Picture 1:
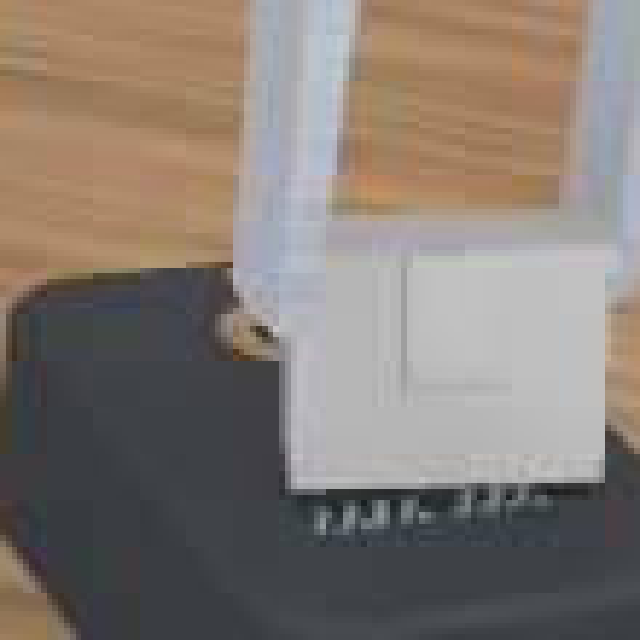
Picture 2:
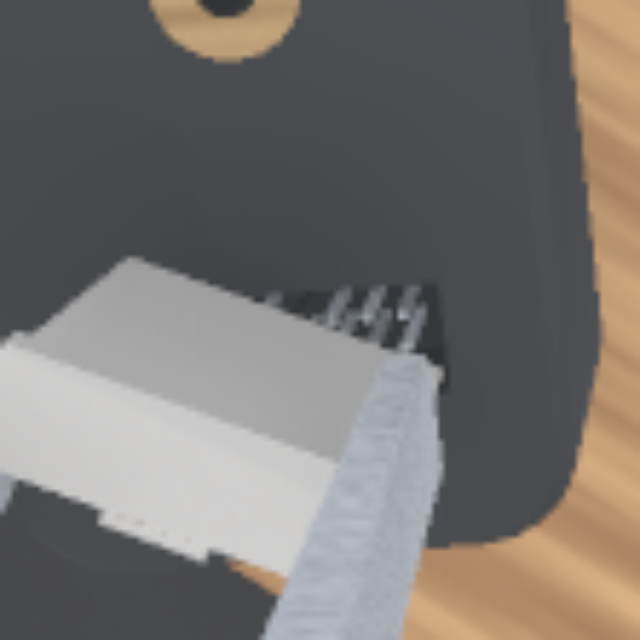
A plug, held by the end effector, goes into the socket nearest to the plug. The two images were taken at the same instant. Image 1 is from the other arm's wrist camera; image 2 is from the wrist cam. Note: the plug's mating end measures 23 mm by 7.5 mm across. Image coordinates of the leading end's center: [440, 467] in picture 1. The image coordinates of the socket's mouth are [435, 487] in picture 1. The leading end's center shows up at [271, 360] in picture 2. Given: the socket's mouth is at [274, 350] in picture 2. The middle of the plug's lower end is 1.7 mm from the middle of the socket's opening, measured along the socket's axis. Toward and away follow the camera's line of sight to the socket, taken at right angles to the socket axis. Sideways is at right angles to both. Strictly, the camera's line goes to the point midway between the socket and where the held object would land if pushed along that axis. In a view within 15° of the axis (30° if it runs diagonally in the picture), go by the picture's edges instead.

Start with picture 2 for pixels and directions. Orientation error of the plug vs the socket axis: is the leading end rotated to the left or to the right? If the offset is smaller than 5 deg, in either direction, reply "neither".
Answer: Right
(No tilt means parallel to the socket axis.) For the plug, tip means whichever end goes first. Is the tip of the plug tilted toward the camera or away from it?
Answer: away
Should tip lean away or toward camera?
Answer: toward
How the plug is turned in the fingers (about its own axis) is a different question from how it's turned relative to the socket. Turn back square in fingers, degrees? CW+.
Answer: -23°
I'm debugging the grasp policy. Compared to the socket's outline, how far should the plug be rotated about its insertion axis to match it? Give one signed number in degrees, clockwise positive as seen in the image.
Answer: -23°
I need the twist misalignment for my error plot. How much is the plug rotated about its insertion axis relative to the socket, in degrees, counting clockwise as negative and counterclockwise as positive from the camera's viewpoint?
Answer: -23°
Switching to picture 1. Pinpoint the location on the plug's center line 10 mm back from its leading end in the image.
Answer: [442, 342]
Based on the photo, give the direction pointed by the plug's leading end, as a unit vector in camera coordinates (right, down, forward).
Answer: [0.01, 0.96, 0.29]
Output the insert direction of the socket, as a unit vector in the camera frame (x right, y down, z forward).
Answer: [-0.11, 0.93, 0.35]
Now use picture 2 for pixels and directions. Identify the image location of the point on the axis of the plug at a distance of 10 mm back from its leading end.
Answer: [221, 415]
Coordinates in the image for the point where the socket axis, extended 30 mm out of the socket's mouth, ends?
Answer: [151, 586]
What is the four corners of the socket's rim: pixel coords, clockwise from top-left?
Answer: [95, 308], [438, 282], [451, 392], [112, 417]
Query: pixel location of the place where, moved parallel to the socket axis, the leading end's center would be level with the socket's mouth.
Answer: [277, 349]
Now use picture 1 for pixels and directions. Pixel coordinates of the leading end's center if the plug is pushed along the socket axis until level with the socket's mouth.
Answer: [437, 487]
